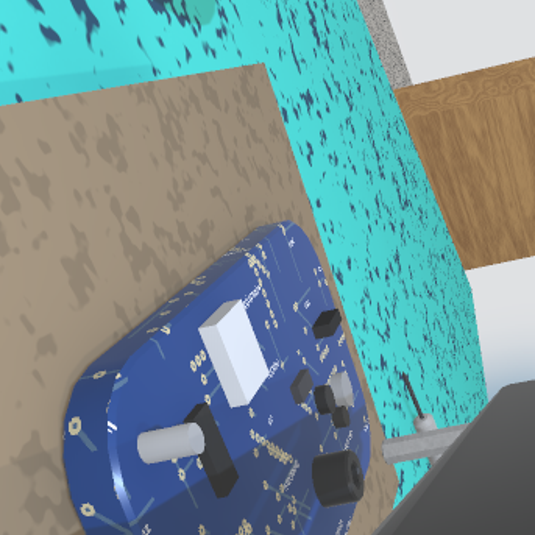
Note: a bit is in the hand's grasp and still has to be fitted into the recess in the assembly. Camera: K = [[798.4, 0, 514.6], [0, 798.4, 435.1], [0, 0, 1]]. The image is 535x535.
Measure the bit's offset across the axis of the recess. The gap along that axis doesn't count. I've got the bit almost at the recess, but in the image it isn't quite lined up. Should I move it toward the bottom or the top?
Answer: bottom
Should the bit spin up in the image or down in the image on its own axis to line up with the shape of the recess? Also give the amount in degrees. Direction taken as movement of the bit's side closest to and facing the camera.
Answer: Unclear from this view: probably between 10.0 degrees up and 19.0 degrees down. A closer look or another angle would help.
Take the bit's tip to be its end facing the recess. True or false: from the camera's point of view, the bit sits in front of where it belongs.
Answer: True
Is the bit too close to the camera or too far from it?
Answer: Too close
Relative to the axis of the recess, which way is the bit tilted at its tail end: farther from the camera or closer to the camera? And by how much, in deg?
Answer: farther, 1.2 degrees
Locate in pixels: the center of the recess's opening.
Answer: x=356, y=474
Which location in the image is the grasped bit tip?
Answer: x=384, y=452
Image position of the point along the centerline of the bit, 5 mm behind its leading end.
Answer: x=416, y=446
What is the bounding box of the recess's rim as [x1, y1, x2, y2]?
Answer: [351, 462, 360, 487]
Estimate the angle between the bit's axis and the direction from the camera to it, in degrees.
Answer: 76.9 degrees
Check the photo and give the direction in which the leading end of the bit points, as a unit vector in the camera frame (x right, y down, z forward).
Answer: [-0.98, 0.19, 0.07]
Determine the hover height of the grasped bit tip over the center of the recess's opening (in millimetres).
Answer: 6.6 mm
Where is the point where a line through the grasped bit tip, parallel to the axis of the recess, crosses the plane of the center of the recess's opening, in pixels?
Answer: x=342, y=460
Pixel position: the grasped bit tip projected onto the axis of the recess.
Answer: x=396, y=467
